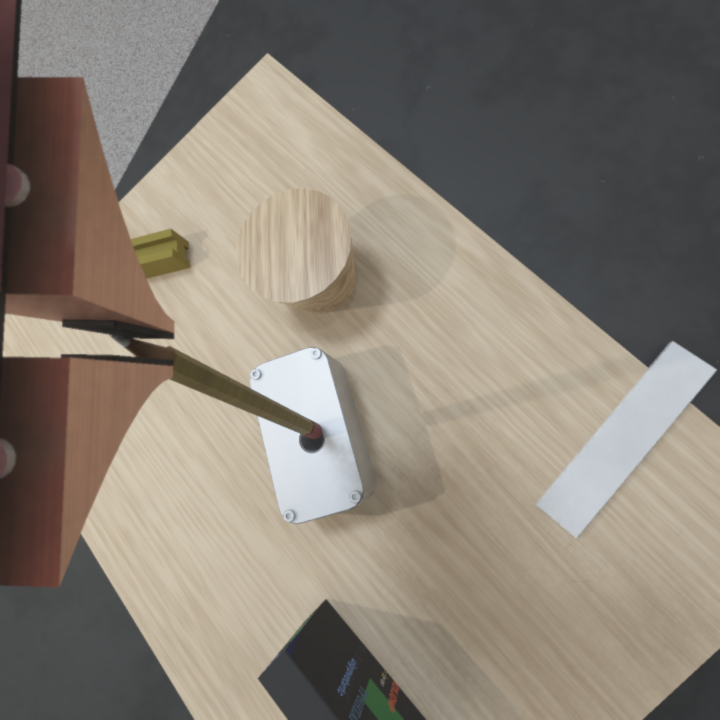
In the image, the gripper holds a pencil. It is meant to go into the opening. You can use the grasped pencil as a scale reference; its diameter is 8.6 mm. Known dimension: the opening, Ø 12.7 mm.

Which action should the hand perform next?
Tilt the pencil's back end 8° down in the image and 3° closer to the camera, pivoting on its leading end. Shift the pencil 4.3 mm down in the image and 2.2 mm farther from the camera. Then push it straight in.

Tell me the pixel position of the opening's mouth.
(311, 439)

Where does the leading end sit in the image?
(315, 431)

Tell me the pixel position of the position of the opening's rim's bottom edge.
(311, 451)

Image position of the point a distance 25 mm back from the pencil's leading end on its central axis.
(297, 422)

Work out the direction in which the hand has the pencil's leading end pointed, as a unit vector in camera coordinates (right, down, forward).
[0.25, 0.31, 0.92]

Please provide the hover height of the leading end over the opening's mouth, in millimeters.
2.0

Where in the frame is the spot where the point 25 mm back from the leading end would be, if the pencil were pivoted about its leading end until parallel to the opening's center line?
(299, 430)

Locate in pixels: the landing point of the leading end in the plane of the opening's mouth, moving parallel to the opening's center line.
(316, 431)
